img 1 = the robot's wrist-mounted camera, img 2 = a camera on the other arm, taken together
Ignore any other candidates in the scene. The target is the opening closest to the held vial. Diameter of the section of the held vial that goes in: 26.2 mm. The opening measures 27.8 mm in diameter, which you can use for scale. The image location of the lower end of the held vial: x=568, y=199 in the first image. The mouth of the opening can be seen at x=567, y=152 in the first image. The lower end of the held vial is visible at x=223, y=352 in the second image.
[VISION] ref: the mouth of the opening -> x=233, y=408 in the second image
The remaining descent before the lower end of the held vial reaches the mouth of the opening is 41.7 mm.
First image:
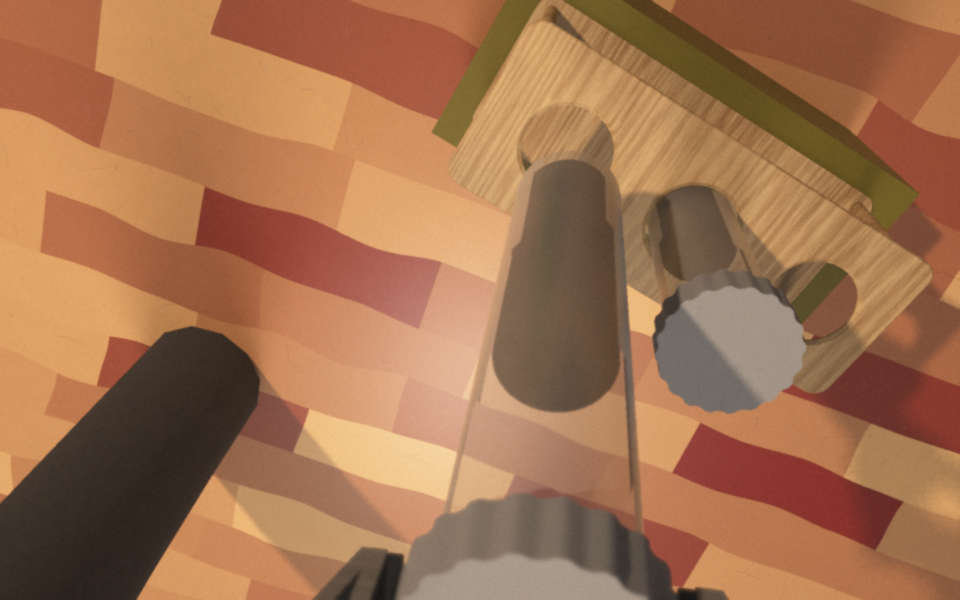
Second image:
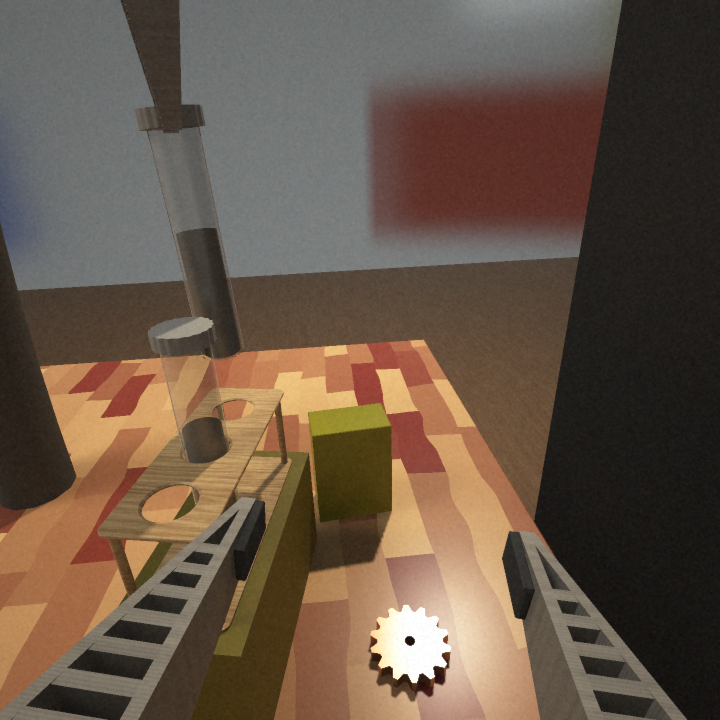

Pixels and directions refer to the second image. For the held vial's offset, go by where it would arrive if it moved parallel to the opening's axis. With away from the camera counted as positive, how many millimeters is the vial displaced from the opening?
-1 mm
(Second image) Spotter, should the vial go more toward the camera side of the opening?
No
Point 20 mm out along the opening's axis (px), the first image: x=565, y=172
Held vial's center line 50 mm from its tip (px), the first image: x=560, y=291
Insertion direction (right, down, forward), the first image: [0.12, -0.44, 0.89]
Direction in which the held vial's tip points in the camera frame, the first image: [0.12, -0.48, 0.87]
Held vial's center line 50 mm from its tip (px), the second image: x=206, y=276
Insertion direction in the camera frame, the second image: [0.04, 0.90, 0.43]
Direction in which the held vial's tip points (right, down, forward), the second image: [0.08, 0.90, 0.44]
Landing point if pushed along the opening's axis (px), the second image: x=233, y=409
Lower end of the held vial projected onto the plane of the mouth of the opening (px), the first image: x=571, y=153
